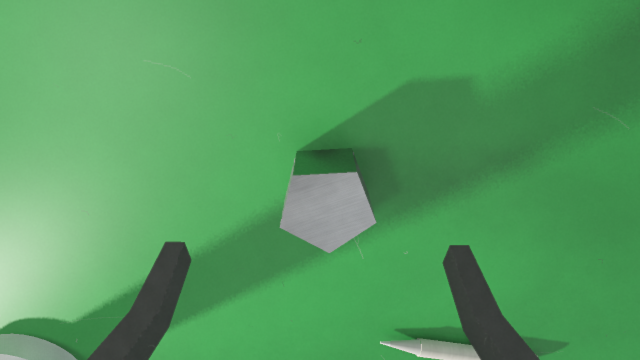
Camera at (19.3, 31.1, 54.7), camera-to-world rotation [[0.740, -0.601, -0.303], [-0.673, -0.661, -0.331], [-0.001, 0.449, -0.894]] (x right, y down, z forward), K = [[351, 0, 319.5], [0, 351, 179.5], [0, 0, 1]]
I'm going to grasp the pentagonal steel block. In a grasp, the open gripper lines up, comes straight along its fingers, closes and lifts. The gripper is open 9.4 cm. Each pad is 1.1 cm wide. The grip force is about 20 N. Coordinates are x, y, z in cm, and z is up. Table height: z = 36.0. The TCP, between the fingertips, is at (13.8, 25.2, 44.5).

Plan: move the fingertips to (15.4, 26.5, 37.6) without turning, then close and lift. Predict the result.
The fingers miss it, and close on air.

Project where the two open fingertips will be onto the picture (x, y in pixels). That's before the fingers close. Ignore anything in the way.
(231, 135) and (414, 137)

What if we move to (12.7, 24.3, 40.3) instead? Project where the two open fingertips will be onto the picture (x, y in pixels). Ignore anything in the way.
(216, 220) and (409, 223)

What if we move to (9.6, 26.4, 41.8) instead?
(128, 248) and (334, 250)

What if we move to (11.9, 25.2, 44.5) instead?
(157, 277) and (404, 280)

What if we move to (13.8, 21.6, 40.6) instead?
(272, 245) and (461, 247)
